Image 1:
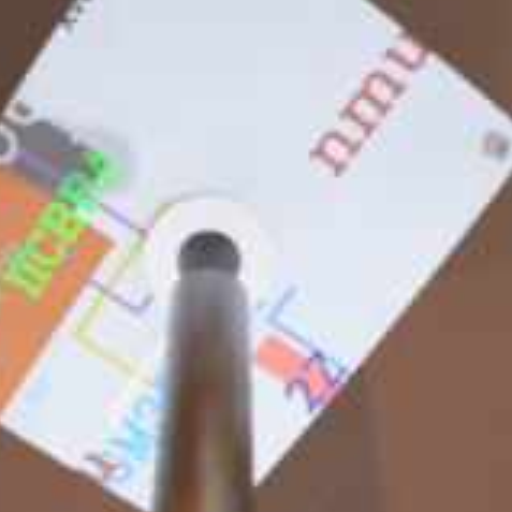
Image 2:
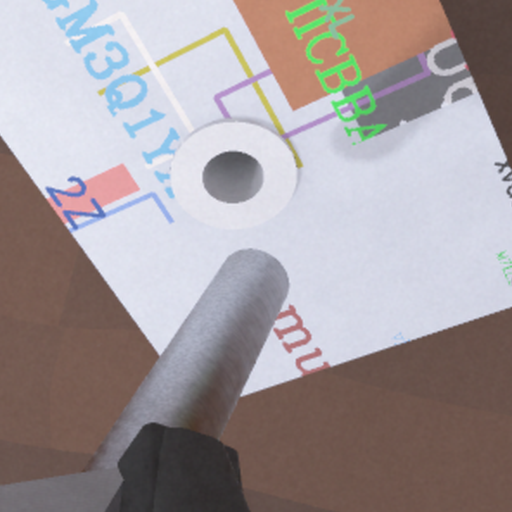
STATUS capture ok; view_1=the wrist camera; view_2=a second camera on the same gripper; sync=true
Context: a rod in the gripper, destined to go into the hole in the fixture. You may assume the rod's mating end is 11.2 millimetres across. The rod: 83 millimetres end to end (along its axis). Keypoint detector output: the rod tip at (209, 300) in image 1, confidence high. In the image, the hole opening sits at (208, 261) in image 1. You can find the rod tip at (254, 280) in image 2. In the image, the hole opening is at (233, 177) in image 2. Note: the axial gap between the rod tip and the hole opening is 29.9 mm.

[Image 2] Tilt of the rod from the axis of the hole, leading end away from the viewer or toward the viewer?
away

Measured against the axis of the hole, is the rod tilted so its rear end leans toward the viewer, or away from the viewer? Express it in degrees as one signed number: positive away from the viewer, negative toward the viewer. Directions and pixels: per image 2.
-12

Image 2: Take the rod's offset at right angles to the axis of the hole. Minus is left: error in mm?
2 mm

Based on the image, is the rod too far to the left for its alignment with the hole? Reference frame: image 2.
No
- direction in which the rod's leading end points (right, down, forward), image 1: [0.02, -0.64, 0.77]
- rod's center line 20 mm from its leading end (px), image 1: (206, 406)

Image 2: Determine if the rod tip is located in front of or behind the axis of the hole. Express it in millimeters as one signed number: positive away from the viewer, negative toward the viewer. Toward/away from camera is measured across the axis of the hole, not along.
2

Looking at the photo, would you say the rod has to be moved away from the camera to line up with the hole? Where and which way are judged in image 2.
No
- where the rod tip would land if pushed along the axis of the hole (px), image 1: (209, 246)
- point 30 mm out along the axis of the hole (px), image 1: (208, 320)
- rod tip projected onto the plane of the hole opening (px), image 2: (246, 184)
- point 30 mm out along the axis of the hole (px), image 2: (238, 273)

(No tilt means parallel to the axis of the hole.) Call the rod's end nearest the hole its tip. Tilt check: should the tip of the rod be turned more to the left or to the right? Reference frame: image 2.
left
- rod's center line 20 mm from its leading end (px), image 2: (217, 344)
